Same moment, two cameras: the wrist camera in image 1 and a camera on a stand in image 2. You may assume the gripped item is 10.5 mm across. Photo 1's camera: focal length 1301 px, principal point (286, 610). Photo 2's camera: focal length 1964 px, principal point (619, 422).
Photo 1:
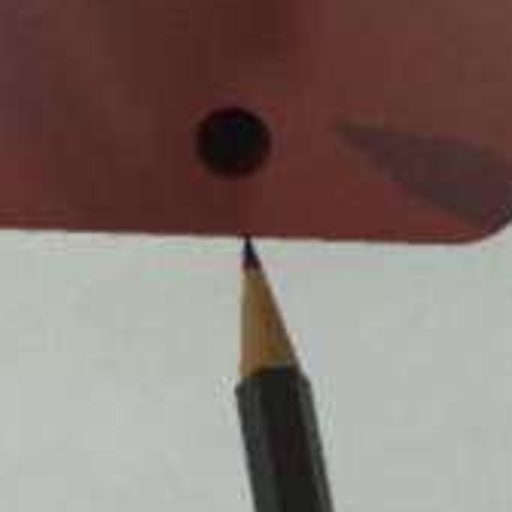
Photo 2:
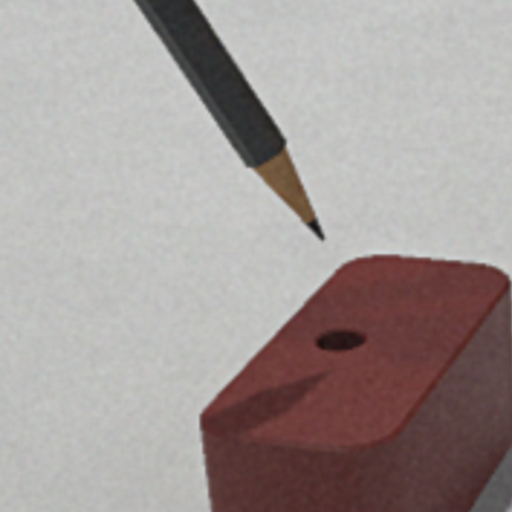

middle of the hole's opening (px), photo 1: (233, 144)
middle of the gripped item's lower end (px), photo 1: (247, 238)
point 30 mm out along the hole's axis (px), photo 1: (228, 250)
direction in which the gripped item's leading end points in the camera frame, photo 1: [-0.16, -0.94, 0.30]
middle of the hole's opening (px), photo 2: (340, 339)
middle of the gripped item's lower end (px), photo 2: (323, 239)
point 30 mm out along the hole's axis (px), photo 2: (329, 216)
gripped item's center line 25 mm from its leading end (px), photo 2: (261, 146)
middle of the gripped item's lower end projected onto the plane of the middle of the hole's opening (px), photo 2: (333, 343)
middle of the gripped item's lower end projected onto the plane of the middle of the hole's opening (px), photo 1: (249, 150)
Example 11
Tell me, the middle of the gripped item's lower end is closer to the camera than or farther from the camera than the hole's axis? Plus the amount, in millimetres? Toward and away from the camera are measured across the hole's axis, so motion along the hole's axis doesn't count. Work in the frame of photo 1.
1 mm farther
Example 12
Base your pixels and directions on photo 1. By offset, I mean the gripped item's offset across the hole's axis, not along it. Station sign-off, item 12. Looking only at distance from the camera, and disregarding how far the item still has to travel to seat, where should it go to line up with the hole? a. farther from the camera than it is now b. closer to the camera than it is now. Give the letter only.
b
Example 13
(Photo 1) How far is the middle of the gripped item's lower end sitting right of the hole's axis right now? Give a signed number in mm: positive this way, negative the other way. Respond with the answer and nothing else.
+2
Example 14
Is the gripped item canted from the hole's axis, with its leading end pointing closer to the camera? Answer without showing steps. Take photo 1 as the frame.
yes
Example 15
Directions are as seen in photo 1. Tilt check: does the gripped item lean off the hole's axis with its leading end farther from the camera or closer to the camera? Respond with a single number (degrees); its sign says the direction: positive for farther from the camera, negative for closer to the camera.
-25
